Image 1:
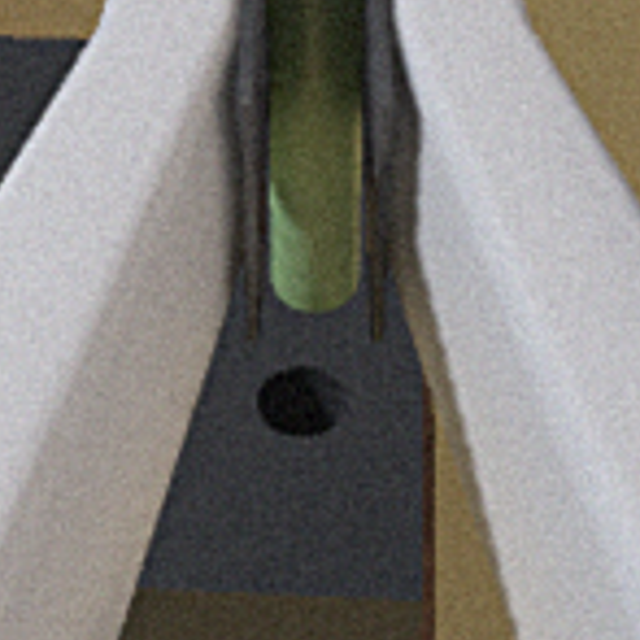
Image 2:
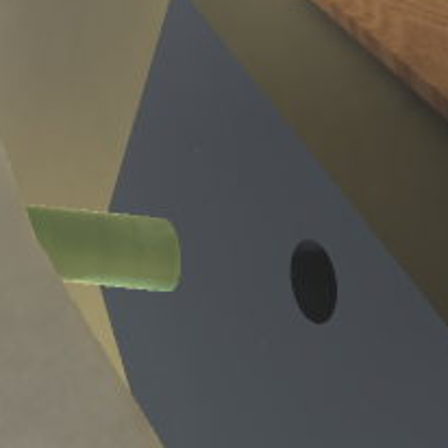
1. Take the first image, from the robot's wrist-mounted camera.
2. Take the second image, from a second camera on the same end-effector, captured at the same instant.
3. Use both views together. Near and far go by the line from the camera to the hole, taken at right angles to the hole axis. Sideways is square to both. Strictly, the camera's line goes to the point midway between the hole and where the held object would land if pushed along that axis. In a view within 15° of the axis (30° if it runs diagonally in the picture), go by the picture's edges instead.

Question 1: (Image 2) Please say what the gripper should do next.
Swing the gripped piece's back end 2.2° to the far side, pivoting on its leading end. Shift the gripped piece 0.0006 m toward the bottom of the picture and 0.0014 m to the far side. Then slide it straight in.
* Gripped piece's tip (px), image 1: [315, 278]
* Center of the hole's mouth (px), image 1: [301, 401]
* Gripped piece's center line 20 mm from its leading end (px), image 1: [315, 121]
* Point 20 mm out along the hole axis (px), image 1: [301, 257]
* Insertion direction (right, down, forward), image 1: [0.00, 0.80, 0.60]
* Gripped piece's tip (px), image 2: [164, 254]
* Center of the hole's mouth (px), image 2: [312, 280]
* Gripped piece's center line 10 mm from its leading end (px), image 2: [80, 245]
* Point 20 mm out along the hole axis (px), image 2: [143, 256]
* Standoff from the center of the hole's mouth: 0.0180 m
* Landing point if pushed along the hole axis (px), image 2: [319, 276]
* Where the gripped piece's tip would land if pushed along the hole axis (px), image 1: [314, 406]
